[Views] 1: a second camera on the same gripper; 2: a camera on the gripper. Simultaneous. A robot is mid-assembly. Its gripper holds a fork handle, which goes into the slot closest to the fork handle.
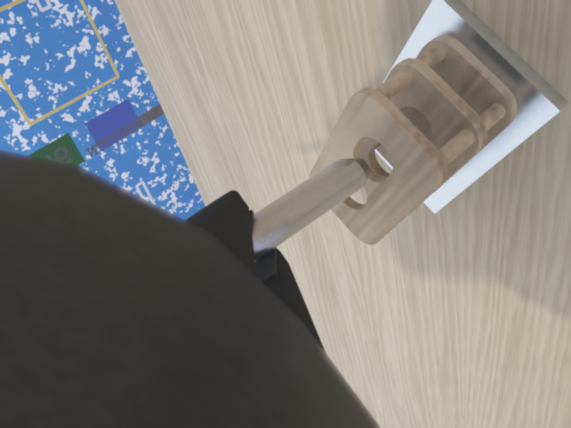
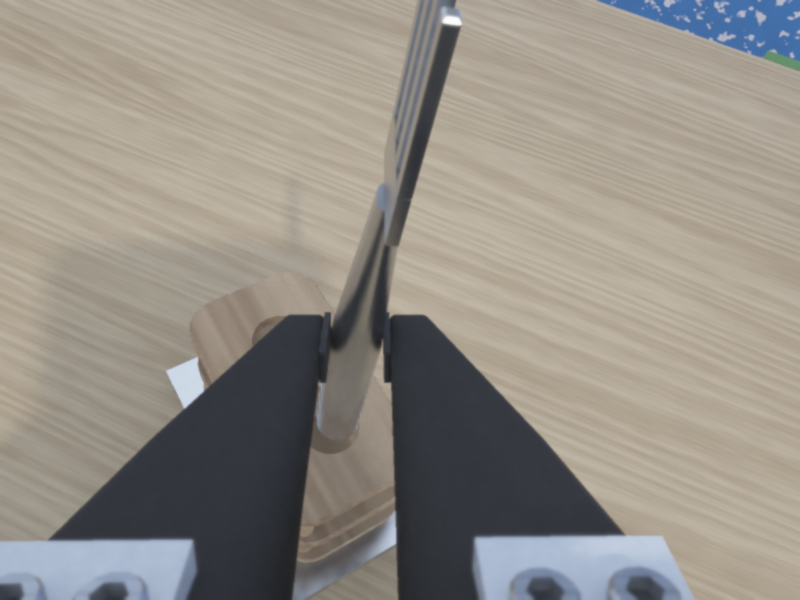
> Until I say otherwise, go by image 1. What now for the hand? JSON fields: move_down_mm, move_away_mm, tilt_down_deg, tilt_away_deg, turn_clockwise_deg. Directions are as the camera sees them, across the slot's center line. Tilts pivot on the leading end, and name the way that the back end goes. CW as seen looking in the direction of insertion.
{"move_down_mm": 0.8, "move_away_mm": 3.8, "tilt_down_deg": 4, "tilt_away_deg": 0, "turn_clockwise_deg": -31}
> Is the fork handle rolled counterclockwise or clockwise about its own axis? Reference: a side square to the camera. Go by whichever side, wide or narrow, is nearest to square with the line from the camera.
Clockwise
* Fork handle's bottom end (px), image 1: (360, 166)
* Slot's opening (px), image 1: (372, 160)
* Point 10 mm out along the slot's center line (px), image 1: (350, 177)
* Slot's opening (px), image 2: (326, 419)
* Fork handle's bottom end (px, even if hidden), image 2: (335, 419)
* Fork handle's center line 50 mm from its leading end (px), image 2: (363, 306)
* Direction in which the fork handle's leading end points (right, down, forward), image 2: [-0.17, 0.56, 0.81]
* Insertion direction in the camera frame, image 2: [-0.11, 0.55, 0.83]
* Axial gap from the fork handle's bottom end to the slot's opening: 7 mm
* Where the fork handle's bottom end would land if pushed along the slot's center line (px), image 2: (334, 431)
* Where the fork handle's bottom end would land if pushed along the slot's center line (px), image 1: (376, 154)
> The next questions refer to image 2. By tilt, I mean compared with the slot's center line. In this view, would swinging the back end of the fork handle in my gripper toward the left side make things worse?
No
